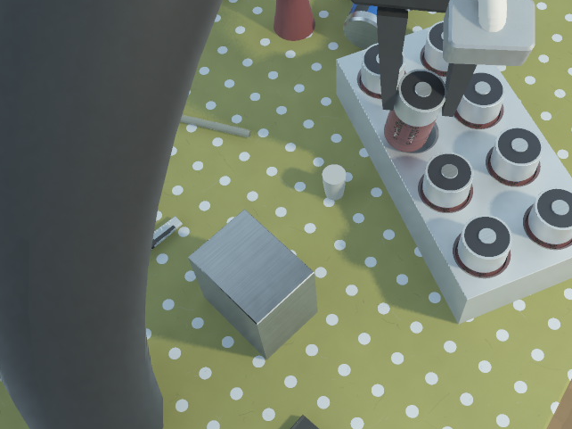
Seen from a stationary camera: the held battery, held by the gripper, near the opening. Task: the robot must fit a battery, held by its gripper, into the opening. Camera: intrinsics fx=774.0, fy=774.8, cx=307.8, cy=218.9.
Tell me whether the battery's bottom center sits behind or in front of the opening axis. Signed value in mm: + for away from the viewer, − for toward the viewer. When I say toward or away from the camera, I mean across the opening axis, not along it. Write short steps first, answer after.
Bottom at (405, 132), opening at (412, 131)
Gap along the axis ≈ 2.7 mm
Pushed straight in, it lands at (405, 134)
Its miss has a component of 3.3 px toward the viewer
Scale that way ≈ 1.11 px/mm
Offset = 3.3 / 1.11 = 3.0 mm
Answer: -3.0

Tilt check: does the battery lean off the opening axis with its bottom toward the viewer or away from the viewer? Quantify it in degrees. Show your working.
Bottom at (405, 132)
50 mm back along its center line: (419, 98)
If it were straight, that would be at (410, 90)
The difference has a component of 6.4 px toward the viewer
At about 1.17 px/mm, that's 6.4 / 1.17 = 5.5 mm
Its upper end leans asin(5.5 / 50) = 6° that way, so its bottom points away from the viewer
Answer: Away, 6 degrees

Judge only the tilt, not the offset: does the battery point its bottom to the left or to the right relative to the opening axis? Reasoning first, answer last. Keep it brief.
Bottom at (405, 132)
50 mm back along its center line: (419, 98)
If it were straight, that would be at (410, 90)
The difference has a component of 9.7 px to the right
At about 1.47 px/mm, that's 9.7 / 1.47 = 6.6 mm
Its upper end leans asin(6.6 / 50) = 8° that way, so its bottom points to the left
Answer: Left
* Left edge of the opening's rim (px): (388, 129)
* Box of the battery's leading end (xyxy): [383, 112, 427, 152]
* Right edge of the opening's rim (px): (436, 134)
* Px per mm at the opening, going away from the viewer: 1.1
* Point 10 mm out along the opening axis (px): (413, 123)
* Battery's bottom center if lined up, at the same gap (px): (412, 129)
